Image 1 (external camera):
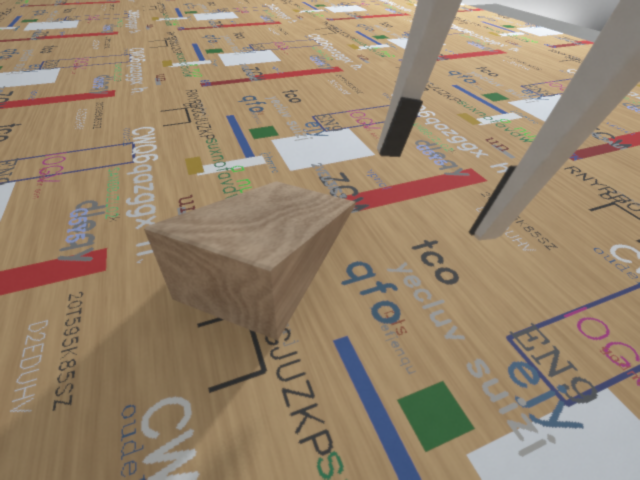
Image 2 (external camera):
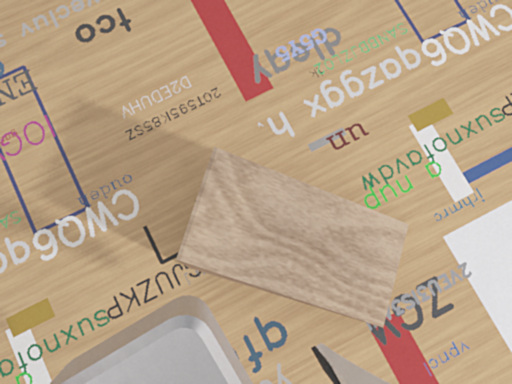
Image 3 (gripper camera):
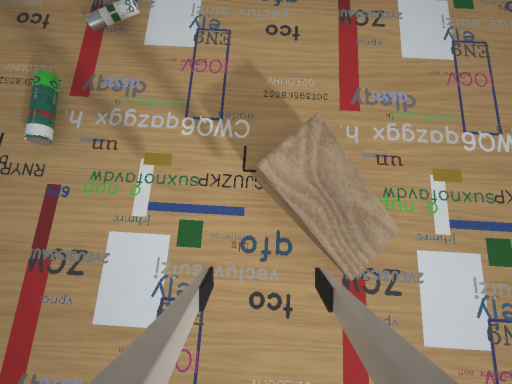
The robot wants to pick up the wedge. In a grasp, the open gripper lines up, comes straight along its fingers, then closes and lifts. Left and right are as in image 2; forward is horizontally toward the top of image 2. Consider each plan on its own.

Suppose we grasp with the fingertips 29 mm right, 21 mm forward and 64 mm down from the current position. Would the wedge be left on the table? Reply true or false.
true

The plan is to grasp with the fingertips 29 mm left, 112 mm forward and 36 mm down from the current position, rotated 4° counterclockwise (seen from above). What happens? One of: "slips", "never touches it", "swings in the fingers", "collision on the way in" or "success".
slips
